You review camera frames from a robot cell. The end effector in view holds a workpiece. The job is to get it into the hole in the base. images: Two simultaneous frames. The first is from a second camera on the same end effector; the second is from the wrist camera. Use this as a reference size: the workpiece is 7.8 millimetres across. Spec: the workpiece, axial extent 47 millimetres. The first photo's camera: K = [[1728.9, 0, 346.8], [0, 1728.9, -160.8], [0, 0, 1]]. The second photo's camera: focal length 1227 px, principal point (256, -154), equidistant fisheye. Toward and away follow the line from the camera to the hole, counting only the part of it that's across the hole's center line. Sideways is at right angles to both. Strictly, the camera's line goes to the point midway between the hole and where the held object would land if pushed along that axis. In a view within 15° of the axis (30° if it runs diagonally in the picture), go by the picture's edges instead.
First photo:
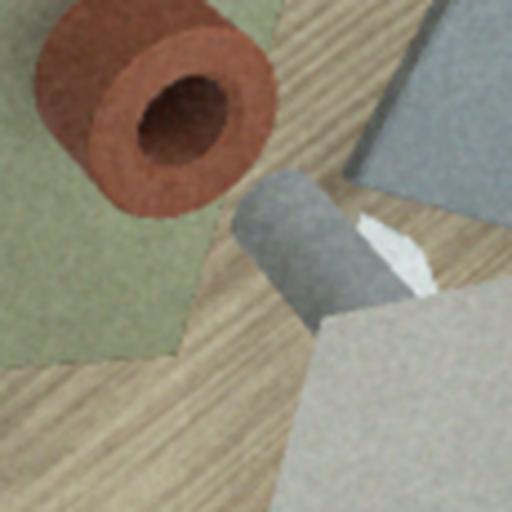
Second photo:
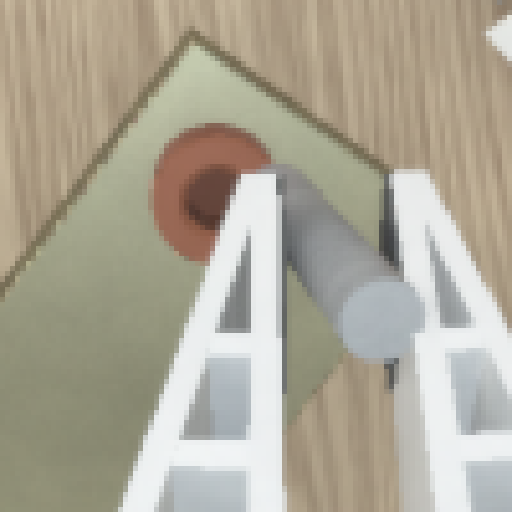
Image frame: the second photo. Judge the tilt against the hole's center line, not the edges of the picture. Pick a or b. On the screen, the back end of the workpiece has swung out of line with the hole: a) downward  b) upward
a

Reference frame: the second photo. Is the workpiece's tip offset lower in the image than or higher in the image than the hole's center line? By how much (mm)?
2 mm higher

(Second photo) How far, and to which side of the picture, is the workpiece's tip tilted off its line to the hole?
6° to the left

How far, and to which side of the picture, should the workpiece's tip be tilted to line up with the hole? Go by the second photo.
6° to the right
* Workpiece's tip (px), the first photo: (274, 209)
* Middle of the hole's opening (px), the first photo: (189, 127)
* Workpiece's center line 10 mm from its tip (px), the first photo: (340, 286)
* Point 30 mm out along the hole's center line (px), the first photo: (397, 335)
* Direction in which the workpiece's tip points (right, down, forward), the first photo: [-0.54, -0.43, 0.72]
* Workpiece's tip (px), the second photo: (277, 193)
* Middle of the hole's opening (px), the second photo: (218, 202)
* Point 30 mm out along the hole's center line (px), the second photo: (230, 266)
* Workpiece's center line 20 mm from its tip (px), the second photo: (313, 237)
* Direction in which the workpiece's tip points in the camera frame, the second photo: [-0.17, 0.04, 0.98]
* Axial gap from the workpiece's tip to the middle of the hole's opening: 6 mm
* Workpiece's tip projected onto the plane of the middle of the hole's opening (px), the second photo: (273, 183)
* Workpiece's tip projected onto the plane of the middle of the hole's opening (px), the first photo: (237, 173)

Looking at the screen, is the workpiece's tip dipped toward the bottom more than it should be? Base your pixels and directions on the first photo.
No
